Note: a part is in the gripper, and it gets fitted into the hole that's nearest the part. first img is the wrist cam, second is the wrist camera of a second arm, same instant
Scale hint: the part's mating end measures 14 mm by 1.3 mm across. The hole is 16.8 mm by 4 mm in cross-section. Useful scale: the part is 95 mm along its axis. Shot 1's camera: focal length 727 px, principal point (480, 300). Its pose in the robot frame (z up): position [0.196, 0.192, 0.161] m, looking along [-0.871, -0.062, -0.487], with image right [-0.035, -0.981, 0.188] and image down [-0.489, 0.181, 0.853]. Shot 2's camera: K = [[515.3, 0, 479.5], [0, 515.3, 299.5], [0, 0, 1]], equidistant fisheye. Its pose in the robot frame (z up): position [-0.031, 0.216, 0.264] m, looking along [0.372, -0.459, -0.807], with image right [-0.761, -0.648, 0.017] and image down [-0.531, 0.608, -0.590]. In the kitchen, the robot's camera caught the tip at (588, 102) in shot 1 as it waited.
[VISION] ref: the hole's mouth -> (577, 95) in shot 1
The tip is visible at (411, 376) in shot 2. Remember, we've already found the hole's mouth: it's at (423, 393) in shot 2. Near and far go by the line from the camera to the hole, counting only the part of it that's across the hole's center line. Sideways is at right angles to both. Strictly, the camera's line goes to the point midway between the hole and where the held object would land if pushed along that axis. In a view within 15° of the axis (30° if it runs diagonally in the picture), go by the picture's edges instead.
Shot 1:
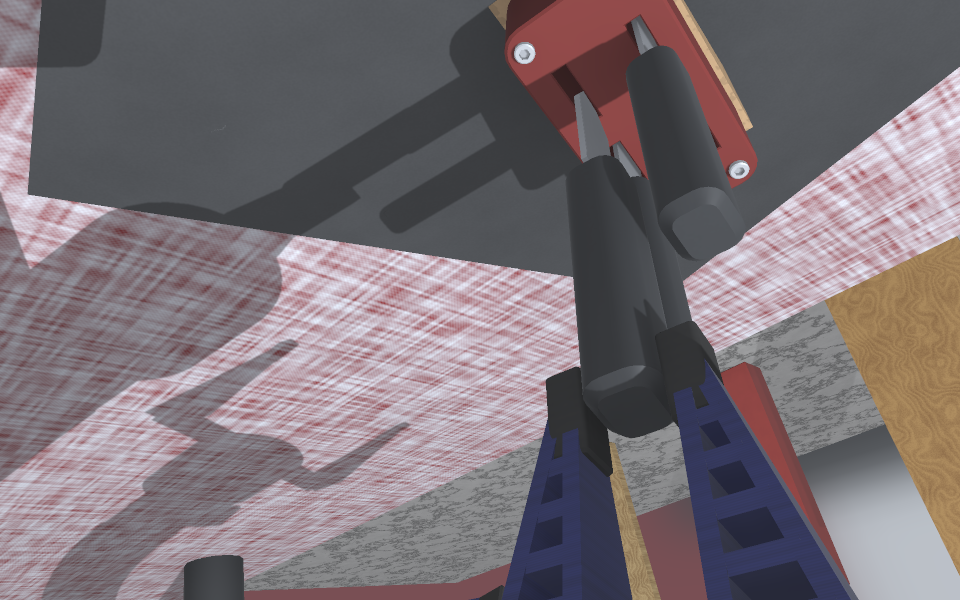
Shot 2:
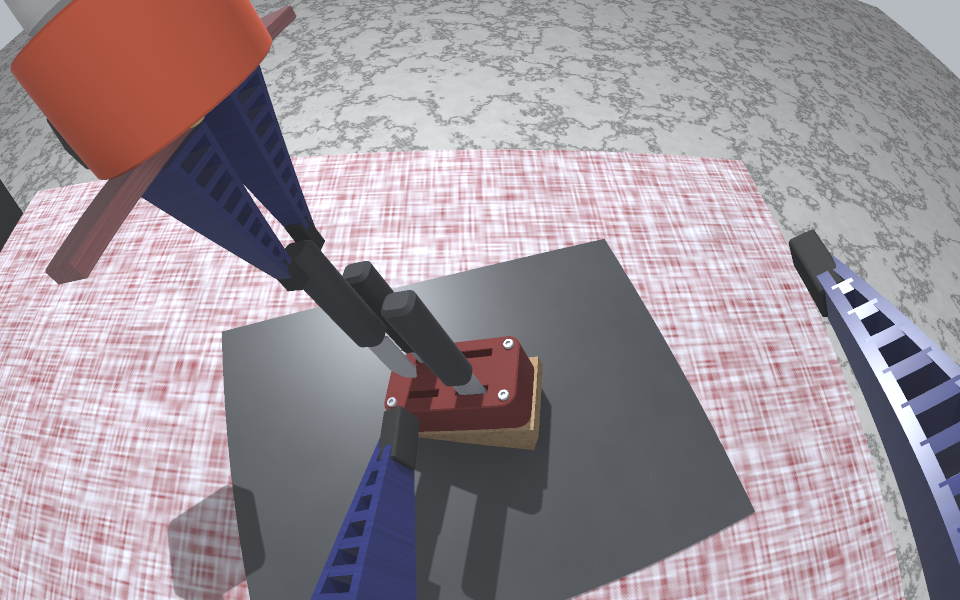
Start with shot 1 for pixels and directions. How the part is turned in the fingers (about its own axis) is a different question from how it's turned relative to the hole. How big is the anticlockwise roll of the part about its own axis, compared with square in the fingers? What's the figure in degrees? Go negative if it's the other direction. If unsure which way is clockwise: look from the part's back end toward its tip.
0.0
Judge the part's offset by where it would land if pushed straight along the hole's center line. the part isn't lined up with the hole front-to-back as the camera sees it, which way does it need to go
back, away from the camera
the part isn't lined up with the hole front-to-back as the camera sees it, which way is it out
forward, toward the camera
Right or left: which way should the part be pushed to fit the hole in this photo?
It should be pushed to the left.
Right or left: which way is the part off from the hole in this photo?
It's off to the right.
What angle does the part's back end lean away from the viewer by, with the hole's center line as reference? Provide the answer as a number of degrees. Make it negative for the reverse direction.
-0.2
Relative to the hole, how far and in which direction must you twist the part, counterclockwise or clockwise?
Twist it 3.1° counterclockwise.
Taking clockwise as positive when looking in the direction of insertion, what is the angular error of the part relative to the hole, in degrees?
3.1°
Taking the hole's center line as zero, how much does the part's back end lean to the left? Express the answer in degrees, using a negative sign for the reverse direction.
-0.5
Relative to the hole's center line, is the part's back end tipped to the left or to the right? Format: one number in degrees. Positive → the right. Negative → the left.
0.5
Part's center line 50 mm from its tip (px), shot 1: (607, 226)
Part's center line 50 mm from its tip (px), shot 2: (356, 318)
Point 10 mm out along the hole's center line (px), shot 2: (413, 384)
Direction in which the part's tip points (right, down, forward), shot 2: [0.37, 0.59, 0.72]
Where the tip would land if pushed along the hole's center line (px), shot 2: (421, 387)
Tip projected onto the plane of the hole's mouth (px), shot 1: (586, 81)
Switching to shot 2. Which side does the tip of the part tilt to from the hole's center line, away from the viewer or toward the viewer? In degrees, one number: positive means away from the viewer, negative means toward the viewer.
-0.3
